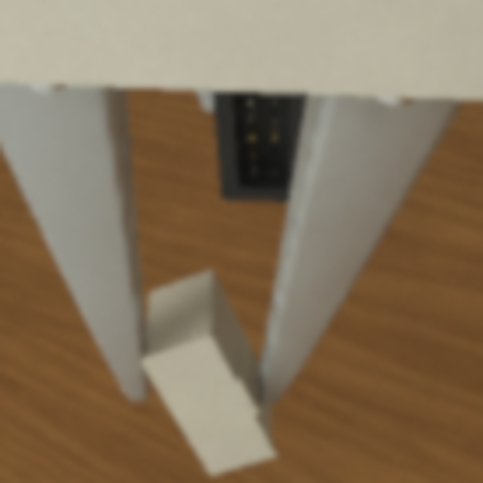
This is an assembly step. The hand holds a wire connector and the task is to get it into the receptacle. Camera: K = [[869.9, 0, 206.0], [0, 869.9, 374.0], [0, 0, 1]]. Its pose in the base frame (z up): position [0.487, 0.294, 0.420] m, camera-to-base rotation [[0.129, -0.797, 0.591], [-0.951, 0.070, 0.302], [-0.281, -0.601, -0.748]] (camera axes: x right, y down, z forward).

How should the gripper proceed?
Swing the wire connector's back end 5 degrees left and 17 degrees away from the camera, pivoting on its leading end. Roll it 20 degrees clockwise, as seen from its back end. Shift the wire connector 6.3 mm right and 4.3 mm away from the camera. Then slide it straight in.

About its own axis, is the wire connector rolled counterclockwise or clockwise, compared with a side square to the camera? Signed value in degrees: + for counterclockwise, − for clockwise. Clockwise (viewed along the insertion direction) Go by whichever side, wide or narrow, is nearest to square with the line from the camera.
24

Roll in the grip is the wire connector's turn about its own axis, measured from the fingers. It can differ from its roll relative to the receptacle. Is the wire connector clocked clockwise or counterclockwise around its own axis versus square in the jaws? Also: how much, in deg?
25 degrees counterclockwise

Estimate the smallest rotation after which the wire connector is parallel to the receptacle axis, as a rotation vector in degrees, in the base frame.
[0, -14, -10]

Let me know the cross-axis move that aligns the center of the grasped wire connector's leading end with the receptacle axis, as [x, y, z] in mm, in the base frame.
[0.3, -4.4, -6.2]

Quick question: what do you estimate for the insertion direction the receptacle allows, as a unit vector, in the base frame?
[1.00, 0.00, 0.05]

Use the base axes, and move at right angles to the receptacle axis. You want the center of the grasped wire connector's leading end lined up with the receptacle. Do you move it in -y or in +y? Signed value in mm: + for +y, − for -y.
-4.4
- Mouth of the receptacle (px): [262, 143]
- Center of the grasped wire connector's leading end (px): [211, 337]
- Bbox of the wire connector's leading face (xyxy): [150, 268, 268, 398]
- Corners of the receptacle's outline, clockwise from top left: [232, 92], [289, 93], [289, 189], [238, 187]
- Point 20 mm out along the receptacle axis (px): [256, 195]
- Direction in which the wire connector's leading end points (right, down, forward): [0.01, -0.63, 0.77]
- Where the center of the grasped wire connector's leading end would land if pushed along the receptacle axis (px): [241, 127]
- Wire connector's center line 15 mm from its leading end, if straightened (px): [203, 393]
